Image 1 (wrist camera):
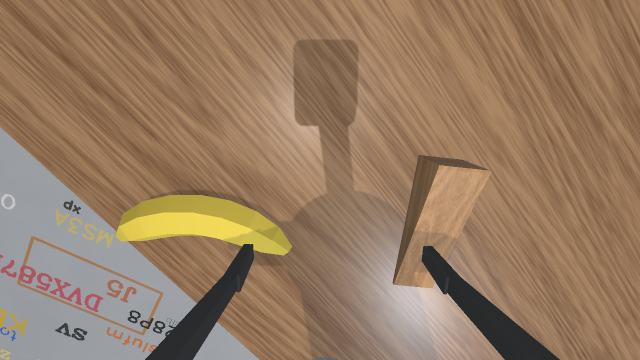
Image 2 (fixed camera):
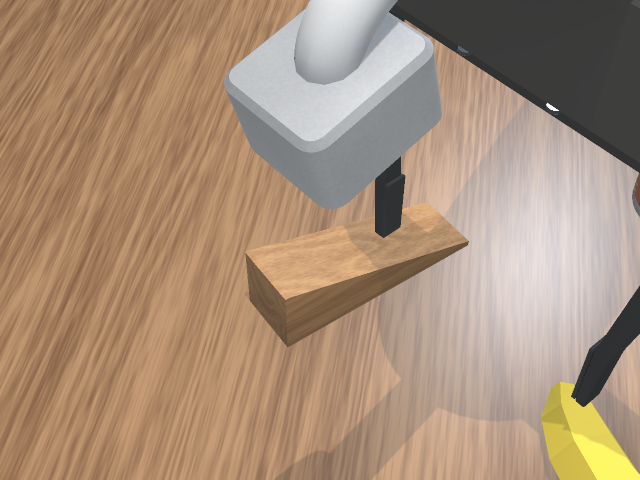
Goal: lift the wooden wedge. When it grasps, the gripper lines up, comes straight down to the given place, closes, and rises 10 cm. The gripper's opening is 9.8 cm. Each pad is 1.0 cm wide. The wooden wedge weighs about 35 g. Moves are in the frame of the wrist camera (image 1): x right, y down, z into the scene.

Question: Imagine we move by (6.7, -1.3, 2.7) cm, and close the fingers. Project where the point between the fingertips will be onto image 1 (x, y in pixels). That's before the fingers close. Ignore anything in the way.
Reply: (434, 223)

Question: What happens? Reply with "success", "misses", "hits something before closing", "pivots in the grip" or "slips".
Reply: success

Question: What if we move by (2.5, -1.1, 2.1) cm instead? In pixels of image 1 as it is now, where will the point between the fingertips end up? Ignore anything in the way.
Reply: (374, 227)

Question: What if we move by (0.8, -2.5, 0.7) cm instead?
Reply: (349, 207)

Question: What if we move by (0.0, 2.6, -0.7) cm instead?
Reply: (339, 301)

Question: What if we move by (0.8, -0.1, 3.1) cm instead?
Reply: (347, 239)

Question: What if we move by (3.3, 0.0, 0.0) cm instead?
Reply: (395, 251)

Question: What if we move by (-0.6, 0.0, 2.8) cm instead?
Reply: (326, 241)

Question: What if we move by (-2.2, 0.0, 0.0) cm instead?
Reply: (299, 252)
